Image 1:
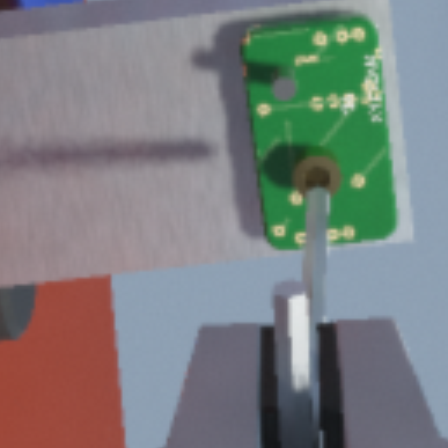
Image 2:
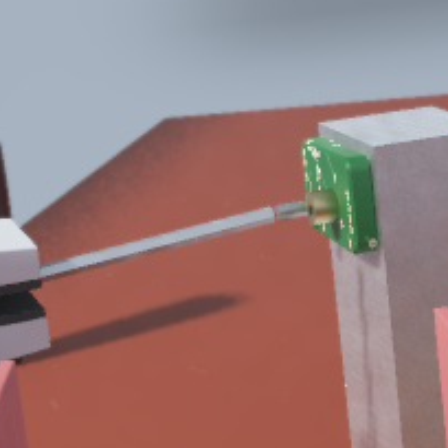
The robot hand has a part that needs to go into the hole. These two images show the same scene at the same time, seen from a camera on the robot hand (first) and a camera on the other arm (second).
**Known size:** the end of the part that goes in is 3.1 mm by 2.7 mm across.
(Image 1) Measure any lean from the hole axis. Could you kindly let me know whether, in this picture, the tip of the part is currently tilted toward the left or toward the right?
The tip is tilted toward the right.
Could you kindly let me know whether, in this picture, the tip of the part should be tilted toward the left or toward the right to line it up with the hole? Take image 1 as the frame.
The tip should be tilted toward the left.
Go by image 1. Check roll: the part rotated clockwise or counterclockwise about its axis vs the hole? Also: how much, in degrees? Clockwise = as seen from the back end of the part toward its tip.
Can't tell exactly from this view: somewhere between 16° clockwise and 20° counterclockwise. A closer look or another angle would help.
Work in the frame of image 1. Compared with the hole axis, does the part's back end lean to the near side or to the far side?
Far side
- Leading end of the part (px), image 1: [318, 196]
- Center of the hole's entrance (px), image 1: [317, 178]
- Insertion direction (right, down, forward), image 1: [0.02, -0.25, 0.97]
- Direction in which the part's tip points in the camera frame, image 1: [0.06, -0.38, 0.92]
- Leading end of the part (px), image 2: [272, 214]
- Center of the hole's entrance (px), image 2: [310, 208]
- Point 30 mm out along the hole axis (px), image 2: [156, 232]
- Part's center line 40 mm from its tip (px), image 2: [71, 266]
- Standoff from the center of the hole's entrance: 7.5 mm
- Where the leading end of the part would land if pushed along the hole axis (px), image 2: [310, 208]
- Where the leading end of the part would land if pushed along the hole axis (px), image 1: [317, 179]
